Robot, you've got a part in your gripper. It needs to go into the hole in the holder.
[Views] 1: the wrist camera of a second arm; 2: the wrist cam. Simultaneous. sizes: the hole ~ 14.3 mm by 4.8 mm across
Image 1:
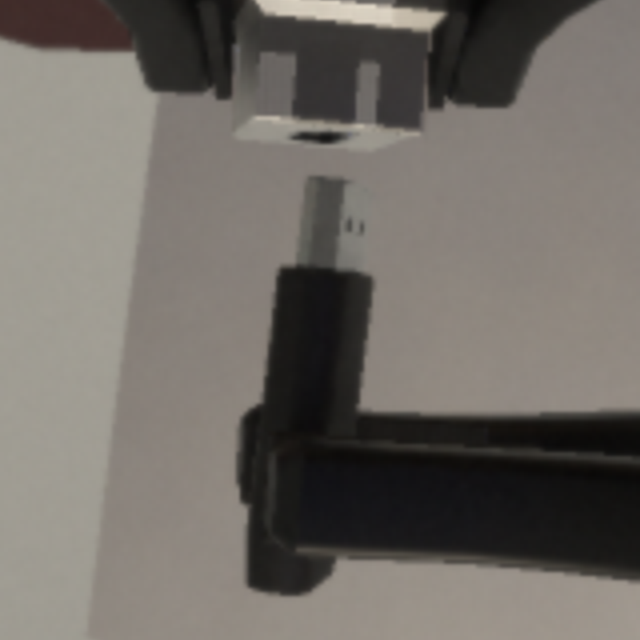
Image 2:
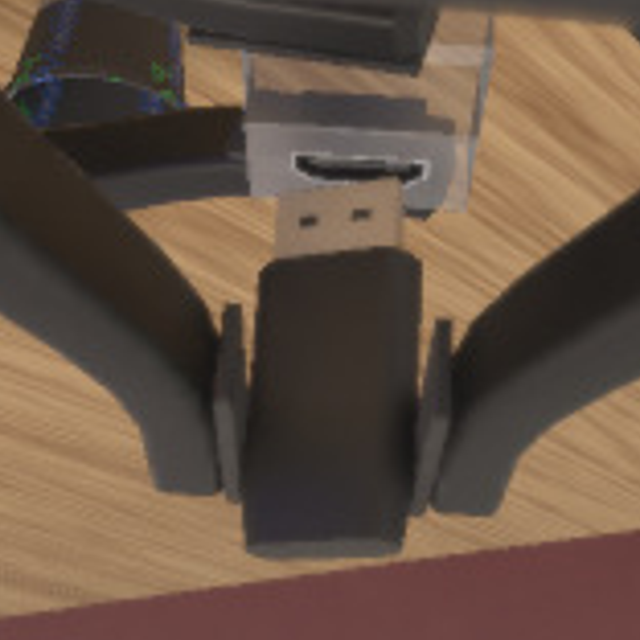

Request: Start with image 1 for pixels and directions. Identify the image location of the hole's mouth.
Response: (319, 136)
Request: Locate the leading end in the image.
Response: (339, 182)
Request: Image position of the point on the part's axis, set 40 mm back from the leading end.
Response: (291, 568)
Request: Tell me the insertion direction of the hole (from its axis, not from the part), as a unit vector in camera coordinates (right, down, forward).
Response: [0.08, -1.00, -0.01]
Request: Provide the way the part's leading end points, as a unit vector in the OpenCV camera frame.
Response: [0.12, -0.99, -0.02]
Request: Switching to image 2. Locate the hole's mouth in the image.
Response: (359, 170)
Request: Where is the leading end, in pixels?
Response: (344, 193)
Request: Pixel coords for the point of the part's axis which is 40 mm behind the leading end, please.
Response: (323, 541)
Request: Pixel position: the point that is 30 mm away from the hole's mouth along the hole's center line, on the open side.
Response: (344, 412)
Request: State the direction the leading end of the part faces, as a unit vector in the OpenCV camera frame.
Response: [0.07, -0.98, 0.20]
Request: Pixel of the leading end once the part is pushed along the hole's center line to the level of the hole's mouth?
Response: (346, 159)
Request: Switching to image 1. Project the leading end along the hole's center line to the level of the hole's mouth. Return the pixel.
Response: (342, 137)
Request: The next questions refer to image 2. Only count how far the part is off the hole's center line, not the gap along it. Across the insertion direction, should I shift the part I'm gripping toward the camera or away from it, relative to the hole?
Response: I should shift it away from the camera.
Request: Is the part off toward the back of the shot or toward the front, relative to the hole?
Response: Toward the front
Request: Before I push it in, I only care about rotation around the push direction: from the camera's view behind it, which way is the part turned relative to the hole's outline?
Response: Counterclockwise
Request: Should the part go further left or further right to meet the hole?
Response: right
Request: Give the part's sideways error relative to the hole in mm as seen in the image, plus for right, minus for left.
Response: -1.6 mm
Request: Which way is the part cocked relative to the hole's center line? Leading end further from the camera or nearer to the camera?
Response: nearer
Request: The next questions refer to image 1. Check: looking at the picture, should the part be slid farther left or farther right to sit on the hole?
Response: Farther left
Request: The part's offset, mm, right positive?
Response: 2.4 mm
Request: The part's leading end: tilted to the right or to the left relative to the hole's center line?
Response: right
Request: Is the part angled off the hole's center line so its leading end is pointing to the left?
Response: no
